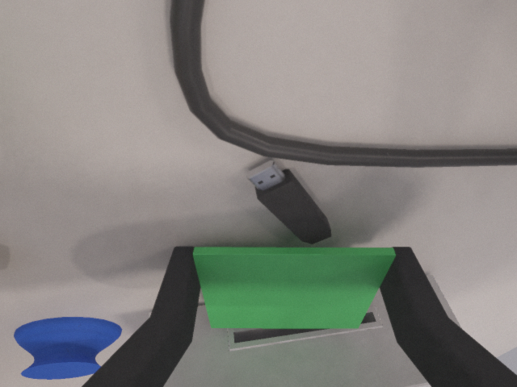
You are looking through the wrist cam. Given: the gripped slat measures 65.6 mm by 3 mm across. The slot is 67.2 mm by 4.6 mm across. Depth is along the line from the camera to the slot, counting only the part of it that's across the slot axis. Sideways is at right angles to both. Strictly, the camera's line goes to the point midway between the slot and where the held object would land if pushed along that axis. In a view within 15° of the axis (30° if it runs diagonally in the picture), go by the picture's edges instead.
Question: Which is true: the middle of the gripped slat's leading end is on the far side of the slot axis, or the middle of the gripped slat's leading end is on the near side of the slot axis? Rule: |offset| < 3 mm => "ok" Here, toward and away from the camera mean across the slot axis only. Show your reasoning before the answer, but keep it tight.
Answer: Leading end at [284, 325], slot at [306, 326]
Gap along the axis ≈ 3.5 mm
Pushed straight in, it lands at [283, 327]
Its miss has a component of 12.6 px to the near side
Scale that way ≈ 2.16 px/mm
Offset = 12.6 / 2.16 = 5.8 mm
=> near side
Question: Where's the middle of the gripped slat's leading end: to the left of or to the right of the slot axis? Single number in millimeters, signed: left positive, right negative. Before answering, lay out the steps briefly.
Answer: Leading end at [284, 325], slot at [306, 326]
Gap along the axis ≈ 3.5 mm
Pushed straight in, it lands at [283, 327]
Its miss has a component of 20.5 px left
Scale that way ≈ 2.27 px/mm
Offset = 20.5 / 2.27 = 9.0 mm
=> 9.0
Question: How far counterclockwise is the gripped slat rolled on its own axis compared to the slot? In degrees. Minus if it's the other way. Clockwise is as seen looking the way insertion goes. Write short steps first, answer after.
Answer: Across its leading end, its midline runs from [211, 324] to [357, 325]
Matched to the slot, that would run from [211, 336] to [353, 314]
So it's rolled about 9° clockwise
=> -9
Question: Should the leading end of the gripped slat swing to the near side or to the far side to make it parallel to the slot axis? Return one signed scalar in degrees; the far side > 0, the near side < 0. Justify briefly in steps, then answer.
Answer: Leading end at [284, 325]
50 mm back along its center line: [292, 261]
If it were straight, that would be at [302, 278]
The difference has a component of 11.2 px to the far side
At about 2.71 px/mm, that's 11.2 / 2.71 = 4.1 mm
Its back end leans asin(4.1 / 50) = 5° that way, so its leading end points to the near side
=> 5
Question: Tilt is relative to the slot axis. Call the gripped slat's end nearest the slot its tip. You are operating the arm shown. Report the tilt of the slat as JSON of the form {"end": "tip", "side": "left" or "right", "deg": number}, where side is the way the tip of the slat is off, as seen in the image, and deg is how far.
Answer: {"end": "tip", "side": "right", "deg": 6}
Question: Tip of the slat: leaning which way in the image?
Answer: Right
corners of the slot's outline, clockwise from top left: [233, 332], [372, 311], [376, 321], [234, 343]
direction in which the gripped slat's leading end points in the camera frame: [0.00, 0.73, 0.68]
